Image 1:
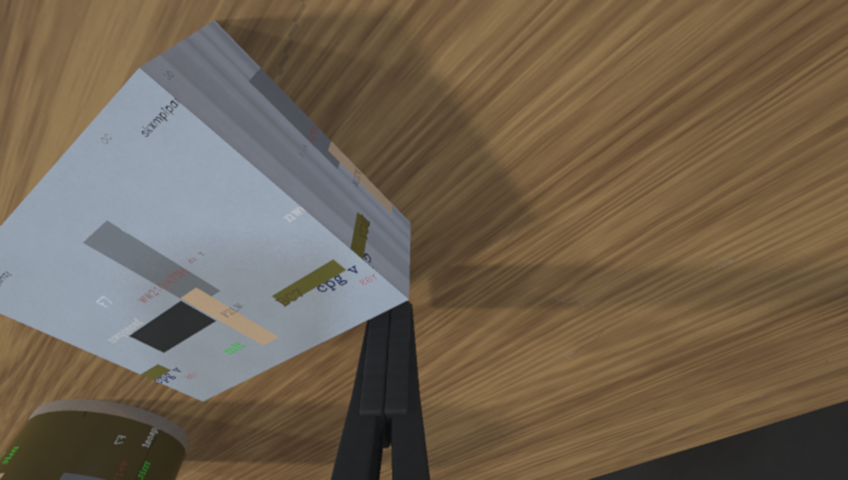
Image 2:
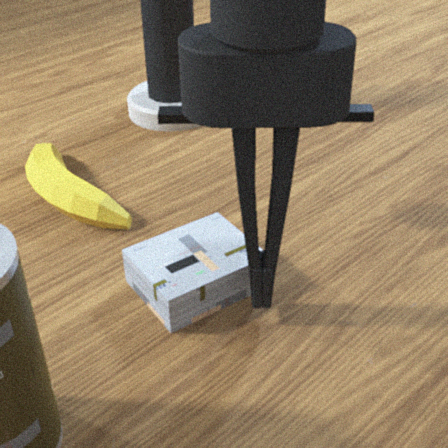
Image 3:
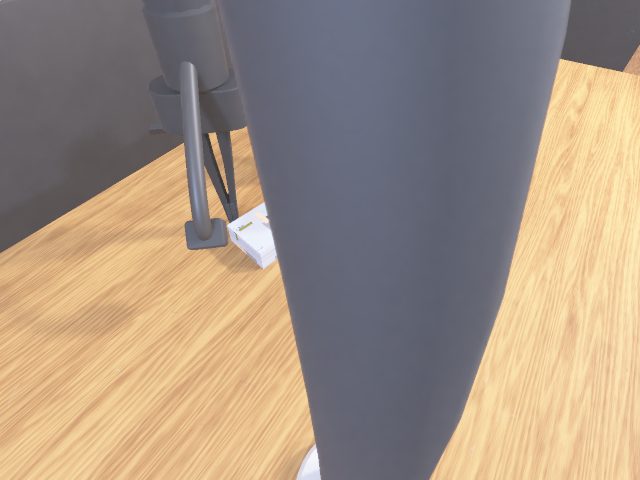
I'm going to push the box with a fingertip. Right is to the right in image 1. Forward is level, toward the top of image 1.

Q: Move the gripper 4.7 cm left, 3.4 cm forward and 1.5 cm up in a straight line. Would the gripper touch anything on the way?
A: Yes
